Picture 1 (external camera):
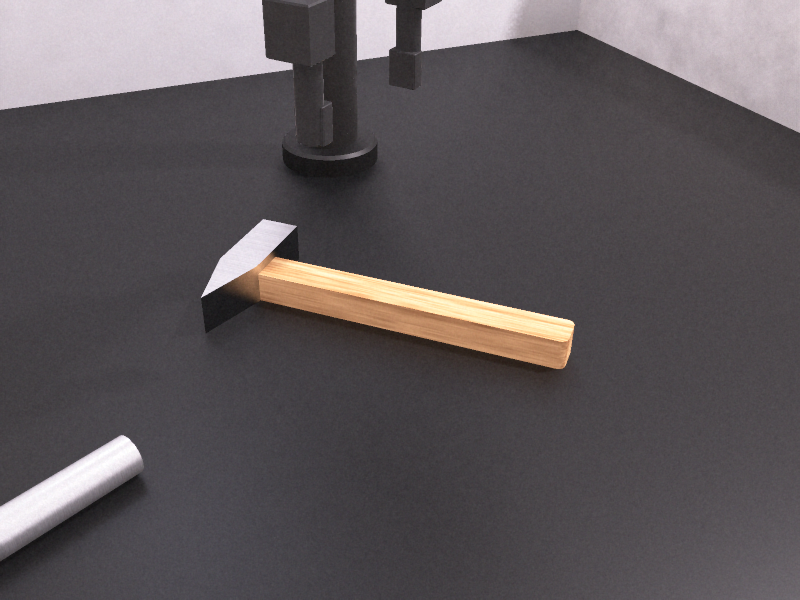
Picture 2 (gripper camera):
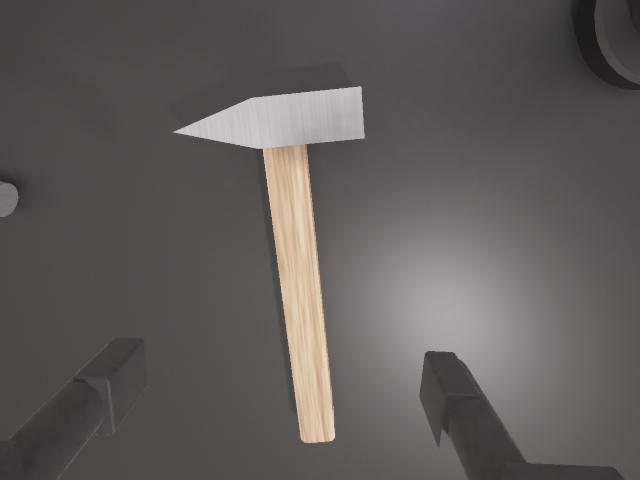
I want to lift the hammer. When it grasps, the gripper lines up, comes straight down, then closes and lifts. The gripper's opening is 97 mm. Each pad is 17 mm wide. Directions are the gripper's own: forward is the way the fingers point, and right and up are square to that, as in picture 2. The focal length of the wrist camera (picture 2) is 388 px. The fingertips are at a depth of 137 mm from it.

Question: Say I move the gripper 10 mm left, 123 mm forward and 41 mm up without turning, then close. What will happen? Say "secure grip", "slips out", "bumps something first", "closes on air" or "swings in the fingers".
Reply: closes on air

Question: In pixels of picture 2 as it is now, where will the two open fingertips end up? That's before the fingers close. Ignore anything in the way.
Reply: [212, 194] and [366, 201]

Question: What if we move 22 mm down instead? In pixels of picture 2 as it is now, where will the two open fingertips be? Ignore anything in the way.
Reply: [150, 415] and [414, 427]

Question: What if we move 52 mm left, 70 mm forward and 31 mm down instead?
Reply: [111, 336] and [289, 344]

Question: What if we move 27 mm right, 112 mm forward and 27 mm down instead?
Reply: [267, 304] and [416, 310]

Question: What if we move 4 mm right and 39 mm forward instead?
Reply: [194, 314] and [409, 324]

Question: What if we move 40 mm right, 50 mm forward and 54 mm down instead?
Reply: [275, 405] and [463, 413]

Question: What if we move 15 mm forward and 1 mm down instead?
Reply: [163, 342] and [411, 353]

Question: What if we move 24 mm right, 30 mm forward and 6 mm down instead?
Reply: [233, 337] and [458, 347]

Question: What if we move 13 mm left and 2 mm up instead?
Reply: [108, 356] and [384, 369]
